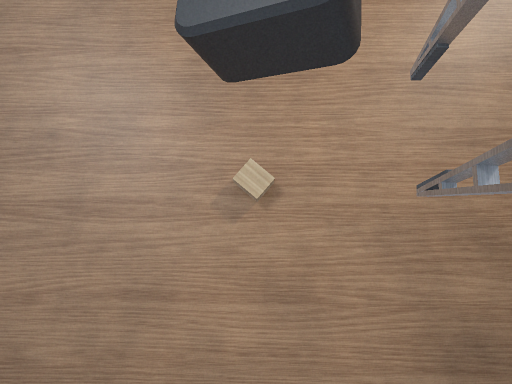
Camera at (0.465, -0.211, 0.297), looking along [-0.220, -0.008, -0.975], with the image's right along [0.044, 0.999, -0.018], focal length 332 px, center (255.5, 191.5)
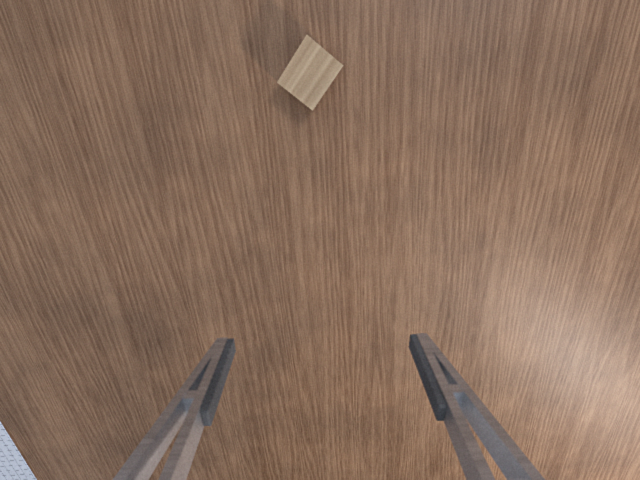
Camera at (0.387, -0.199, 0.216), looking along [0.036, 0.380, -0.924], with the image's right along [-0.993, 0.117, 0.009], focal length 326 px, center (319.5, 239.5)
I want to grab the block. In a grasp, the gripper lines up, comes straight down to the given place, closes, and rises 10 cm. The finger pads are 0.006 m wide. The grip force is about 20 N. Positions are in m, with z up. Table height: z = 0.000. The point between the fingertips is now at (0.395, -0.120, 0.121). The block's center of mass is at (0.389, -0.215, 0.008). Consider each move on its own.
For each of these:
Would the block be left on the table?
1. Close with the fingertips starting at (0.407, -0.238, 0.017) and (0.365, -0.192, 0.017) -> Yes.
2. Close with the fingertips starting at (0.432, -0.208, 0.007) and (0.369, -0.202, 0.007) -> Yes.
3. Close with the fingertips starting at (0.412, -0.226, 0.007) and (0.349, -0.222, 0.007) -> Yes.
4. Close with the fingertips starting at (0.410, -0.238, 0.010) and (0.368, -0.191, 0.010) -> No.
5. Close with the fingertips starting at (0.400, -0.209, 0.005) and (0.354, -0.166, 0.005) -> Yes.
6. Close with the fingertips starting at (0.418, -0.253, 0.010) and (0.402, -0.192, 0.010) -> Yes.
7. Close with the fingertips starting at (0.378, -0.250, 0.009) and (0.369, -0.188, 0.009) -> Yes.
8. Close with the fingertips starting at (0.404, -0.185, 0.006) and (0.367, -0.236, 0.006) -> No.
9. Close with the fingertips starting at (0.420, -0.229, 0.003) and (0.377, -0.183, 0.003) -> No.
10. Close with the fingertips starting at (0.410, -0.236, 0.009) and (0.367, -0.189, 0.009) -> No.
